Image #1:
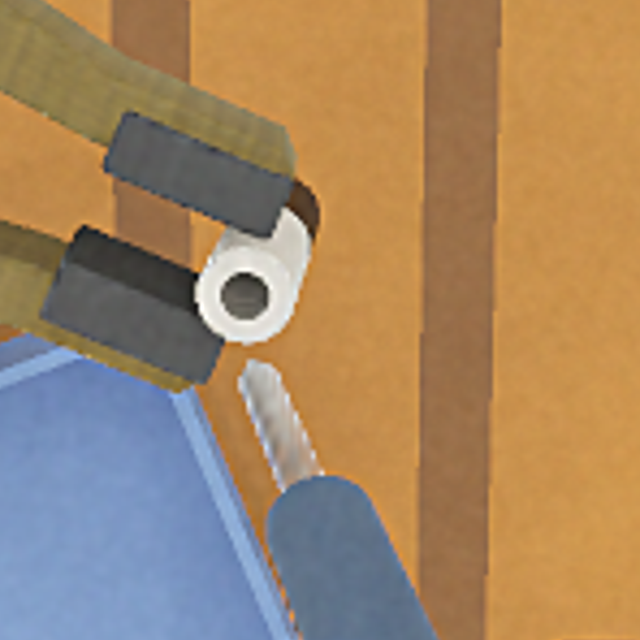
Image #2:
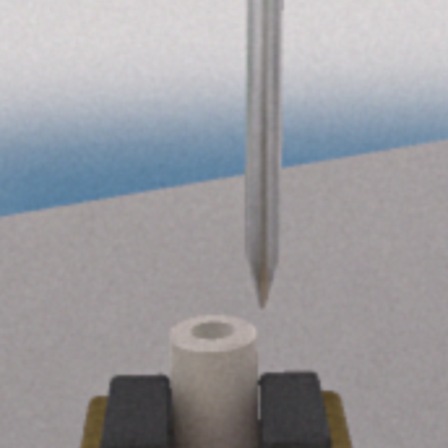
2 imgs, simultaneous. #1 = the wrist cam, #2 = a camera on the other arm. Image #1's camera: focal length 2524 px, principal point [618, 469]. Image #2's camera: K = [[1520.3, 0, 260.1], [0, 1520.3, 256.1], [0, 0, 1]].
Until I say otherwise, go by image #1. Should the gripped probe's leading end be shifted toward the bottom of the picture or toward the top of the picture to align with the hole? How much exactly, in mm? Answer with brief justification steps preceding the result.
Leading end at [251, 361], hole at [245, 296]
Gap along the axis ≈ 1.1 mm
Pushed straight in, it lands at [252, 359]
Its miss has a component of 63.0 px toward the bottom of the picture
Scale that way ≈ 11.06 px/mm
Offset = 63.0 / 11.06 = 5.7 mm
Final answer: up, 5.7 mm

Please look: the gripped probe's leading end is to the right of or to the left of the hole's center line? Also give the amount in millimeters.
right, 0.4 mm

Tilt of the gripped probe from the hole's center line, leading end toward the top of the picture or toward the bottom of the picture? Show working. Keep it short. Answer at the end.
Leading end at [251, 361]
50 mm back along its center line: [351, 597]
If it were straight, that would be at [196, 514]
The difference has a component of 91.8 px toward the bottom of the picture
At about 13.63 px/mm, that's 91.8 / 13.63 = 6.7 mm
Its back end leans asin(6.7 / 50) = 8° that way, so its leading end points toward the top of the picture
Final answer: up

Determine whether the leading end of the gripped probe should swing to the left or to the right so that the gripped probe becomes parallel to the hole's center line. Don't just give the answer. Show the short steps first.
Leading end at [251, 361]
50 mm back along its center line: [351, 597]
If it were straight, that would be at [196, 514]
The difference has a component of 150.3 px to the right
At about 14.31 px/mm, that's 150.3 / 14.31 = 10.5 mm
Its back end leans asin(10.5 / 50) = 12° that way, so its leading end points to the left
Final answer: right
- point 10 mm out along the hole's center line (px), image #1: [236, 318]
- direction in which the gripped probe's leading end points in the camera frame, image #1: [-0.27, -0.37, 0.89]
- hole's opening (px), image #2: [212, 330]
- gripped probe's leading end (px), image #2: [262, 307]
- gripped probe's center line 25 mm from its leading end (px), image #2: [264, 53]
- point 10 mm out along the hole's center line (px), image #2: [209, 233]
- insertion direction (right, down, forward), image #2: [0.02, 0.94, 0.34]
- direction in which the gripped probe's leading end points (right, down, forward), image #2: [-0.01, 0.99, 0.10]
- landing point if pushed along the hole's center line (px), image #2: [262, 318]

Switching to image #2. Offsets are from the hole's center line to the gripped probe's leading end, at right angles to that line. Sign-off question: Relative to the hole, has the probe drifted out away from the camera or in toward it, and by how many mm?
Out away from the camera, 2.8 mm

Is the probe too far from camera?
Yes

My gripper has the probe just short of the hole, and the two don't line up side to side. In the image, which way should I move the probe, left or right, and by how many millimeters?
Left, 5.0 mm
